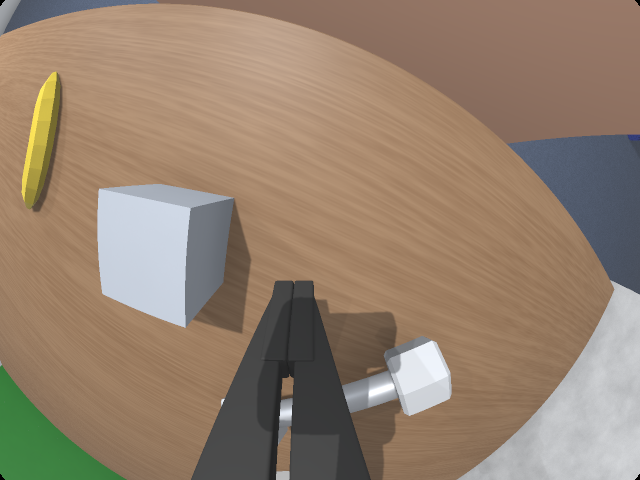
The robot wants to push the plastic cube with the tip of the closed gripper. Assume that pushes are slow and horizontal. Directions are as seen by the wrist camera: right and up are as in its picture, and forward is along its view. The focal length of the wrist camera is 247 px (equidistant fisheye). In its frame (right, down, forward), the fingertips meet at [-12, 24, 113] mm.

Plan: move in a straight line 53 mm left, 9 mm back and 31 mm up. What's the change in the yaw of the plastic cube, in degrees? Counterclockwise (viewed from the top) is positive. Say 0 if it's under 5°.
19

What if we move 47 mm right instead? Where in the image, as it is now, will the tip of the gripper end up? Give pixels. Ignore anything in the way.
[393, 289]

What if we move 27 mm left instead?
[240, 289]
